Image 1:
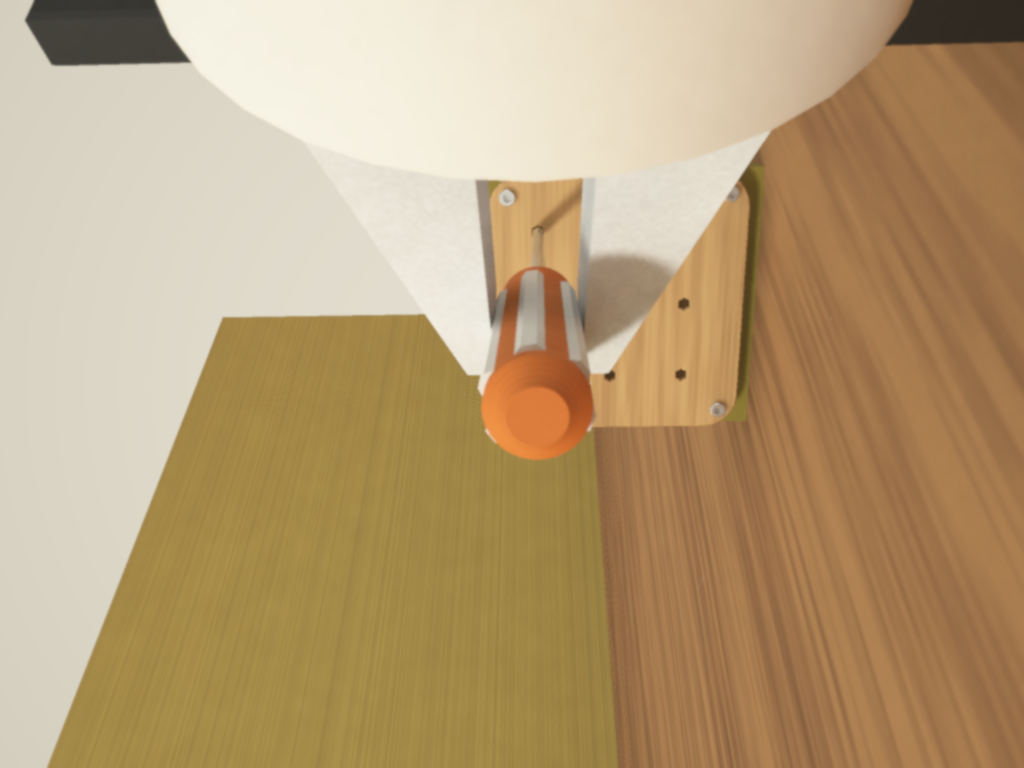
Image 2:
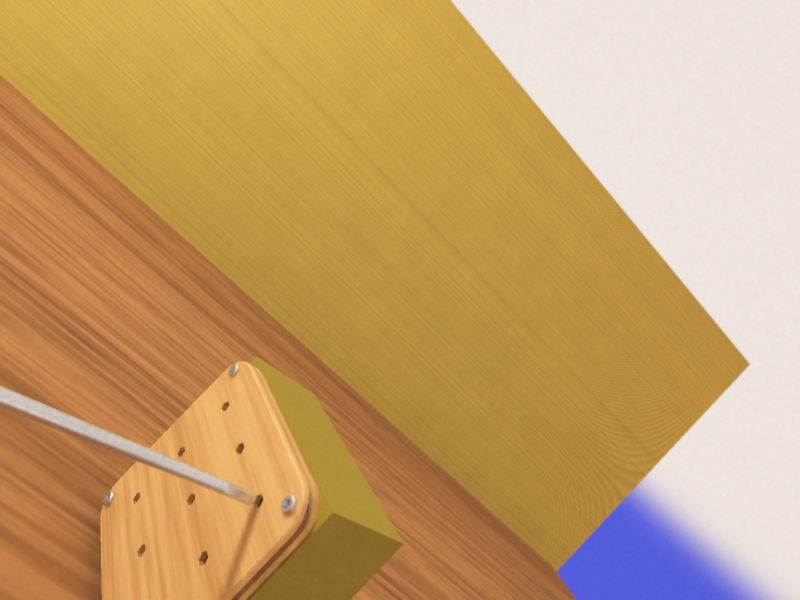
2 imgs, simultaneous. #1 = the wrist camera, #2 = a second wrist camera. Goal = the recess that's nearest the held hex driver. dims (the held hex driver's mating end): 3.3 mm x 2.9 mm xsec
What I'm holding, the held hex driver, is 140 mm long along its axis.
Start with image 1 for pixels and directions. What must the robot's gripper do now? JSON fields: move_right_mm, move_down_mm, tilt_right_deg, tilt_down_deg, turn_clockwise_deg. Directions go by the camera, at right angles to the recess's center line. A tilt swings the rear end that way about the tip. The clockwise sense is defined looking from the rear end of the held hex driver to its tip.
{"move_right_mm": 0.0, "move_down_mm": 0.0, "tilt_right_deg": 0, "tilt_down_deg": 0, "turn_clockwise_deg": 0}
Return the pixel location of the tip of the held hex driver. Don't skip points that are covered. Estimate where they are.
(538, 233)
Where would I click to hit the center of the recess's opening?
(538, 231)
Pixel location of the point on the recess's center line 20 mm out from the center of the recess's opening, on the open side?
(538, 244)
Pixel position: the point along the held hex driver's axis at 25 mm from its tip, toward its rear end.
(538, 248)
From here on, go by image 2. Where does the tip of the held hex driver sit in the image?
(252, 499)
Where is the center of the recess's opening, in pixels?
(257, 501)
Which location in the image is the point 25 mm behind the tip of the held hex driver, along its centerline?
(173, 467)
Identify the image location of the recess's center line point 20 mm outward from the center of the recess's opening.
(196, 476)
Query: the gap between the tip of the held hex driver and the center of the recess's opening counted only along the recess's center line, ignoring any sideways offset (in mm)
2
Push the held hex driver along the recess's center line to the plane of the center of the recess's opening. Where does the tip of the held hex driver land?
(257, 501)
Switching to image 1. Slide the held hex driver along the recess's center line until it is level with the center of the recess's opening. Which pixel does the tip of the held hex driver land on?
(538, 232)
